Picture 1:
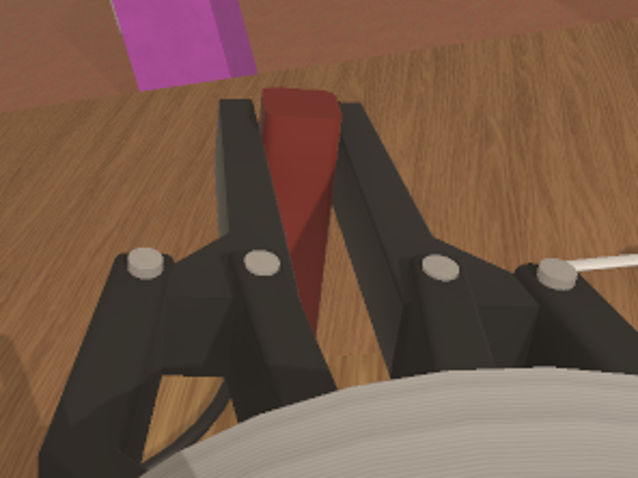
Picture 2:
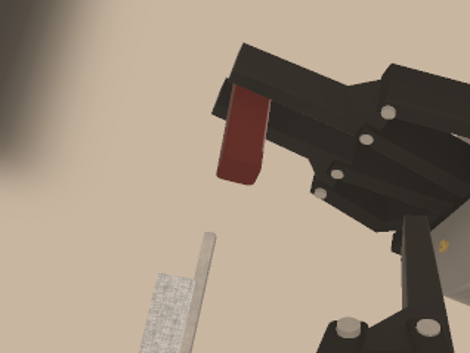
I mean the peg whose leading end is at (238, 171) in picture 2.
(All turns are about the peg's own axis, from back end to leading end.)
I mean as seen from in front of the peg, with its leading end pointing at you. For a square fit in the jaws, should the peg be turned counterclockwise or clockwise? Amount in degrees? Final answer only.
Clockwise, 5°
